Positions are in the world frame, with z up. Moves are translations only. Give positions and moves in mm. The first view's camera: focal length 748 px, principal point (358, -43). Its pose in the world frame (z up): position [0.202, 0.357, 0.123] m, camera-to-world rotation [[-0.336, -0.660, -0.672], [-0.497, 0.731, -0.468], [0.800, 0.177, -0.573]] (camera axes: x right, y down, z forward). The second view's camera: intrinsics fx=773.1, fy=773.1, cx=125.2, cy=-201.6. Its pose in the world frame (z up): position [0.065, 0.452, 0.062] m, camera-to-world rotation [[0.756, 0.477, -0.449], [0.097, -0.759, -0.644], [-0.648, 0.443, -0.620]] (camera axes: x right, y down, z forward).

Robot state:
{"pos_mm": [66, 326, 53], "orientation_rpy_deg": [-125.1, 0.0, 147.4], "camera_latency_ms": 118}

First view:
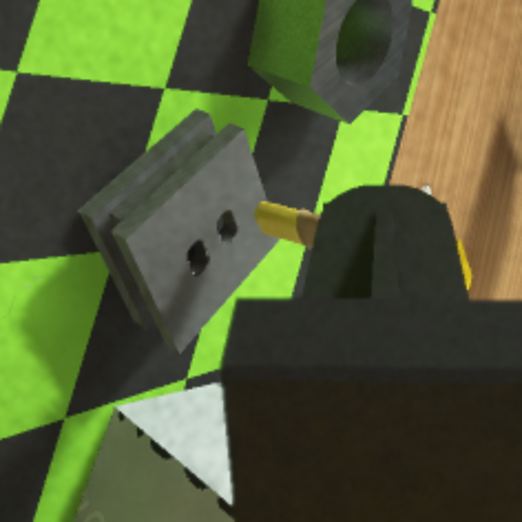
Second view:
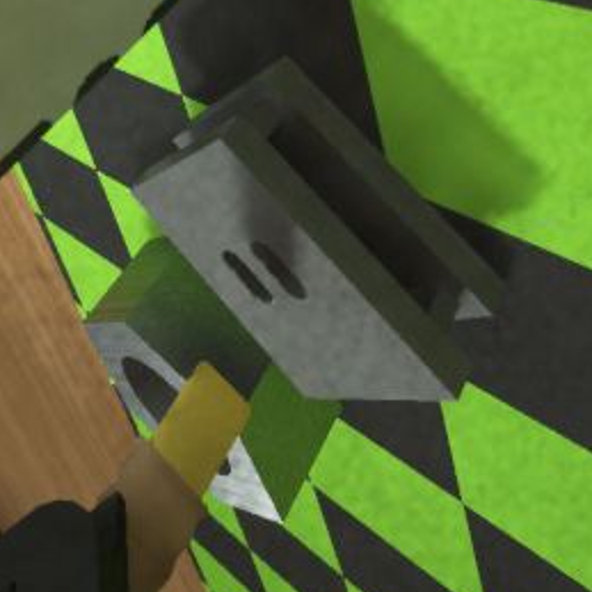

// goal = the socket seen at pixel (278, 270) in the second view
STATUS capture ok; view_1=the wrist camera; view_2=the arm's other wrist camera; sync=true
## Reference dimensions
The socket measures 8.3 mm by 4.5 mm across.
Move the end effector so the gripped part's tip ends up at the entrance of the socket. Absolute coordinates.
[64, 339, 43]
